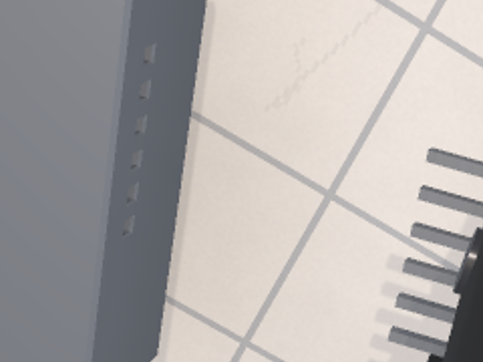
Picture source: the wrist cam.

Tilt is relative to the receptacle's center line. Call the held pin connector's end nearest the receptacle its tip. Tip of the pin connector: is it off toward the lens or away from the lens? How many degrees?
Away from the lens, 5°

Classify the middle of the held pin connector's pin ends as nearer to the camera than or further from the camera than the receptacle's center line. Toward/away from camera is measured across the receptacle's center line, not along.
Nearer

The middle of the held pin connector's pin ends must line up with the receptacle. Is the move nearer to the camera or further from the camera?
Further

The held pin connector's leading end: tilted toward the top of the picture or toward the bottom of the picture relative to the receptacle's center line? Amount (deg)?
Up, 1 deg

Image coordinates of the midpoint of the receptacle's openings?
(138, 143)

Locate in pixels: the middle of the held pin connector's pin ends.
(408, 246)

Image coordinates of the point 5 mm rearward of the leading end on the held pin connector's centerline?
(445, 257)

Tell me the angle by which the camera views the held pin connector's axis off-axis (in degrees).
79 deg

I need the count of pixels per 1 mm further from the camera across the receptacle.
3.0

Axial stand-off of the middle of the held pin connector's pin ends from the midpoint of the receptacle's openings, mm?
40.5 mm

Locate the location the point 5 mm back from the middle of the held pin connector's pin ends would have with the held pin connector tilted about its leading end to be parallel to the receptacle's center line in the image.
(446, 256)

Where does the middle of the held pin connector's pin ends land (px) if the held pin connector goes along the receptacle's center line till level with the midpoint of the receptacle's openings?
(99, 165)
